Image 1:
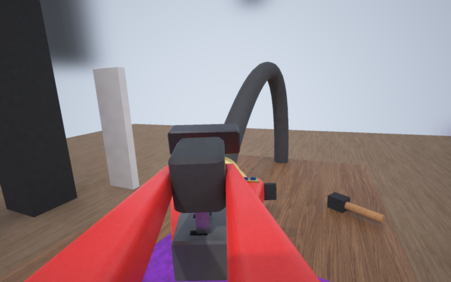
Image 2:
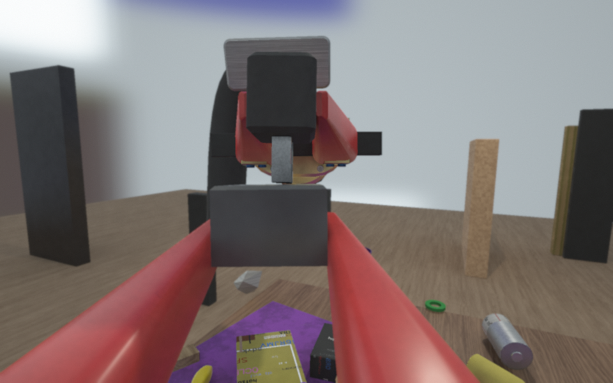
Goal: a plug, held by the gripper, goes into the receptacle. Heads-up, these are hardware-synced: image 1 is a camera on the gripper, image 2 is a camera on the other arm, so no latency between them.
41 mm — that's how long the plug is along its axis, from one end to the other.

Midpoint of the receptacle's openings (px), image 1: (200, 224)
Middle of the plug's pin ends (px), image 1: (204, 223)
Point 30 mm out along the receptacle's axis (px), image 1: (197, 169)
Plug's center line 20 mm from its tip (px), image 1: (201, 188)
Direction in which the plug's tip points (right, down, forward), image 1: [0.04, 0.94, 0.35]
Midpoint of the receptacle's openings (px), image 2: (289, 184)
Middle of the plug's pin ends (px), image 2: (282, 183)
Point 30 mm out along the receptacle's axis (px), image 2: (288, 97)
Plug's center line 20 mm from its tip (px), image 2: (283, 126)
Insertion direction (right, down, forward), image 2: [0.01, 1.00, 0.03]
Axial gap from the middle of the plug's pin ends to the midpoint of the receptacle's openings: 0.4 mm
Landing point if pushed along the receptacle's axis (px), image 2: (282, 184)
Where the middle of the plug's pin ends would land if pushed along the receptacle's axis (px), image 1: (204, 224)
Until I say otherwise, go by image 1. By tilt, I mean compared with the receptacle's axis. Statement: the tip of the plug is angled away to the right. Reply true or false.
true
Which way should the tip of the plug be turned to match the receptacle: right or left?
Left
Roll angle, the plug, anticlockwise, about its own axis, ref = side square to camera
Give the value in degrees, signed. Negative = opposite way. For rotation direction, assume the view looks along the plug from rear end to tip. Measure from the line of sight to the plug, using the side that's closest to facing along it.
-7
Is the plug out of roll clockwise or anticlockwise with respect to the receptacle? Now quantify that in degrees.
0 degrees
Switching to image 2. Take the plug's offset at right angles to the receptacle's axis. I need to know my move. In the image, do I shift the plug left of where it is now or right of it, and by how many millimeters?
Right of it, 2.3 mm
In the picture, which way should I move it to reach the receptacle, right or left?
right
